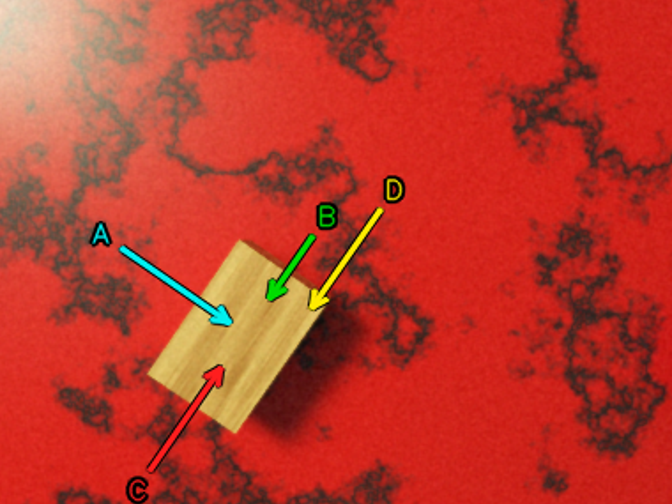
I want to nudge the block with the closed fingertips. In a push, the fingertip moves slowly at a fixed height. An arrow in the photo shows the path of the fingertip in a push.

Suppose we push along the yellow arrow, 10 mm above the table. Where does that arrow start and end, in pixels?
From (380, 210) to (312, 307)

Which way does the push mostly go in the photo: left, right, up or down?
down

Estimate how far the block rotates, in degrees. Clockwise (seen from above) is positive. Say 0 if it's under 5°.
15
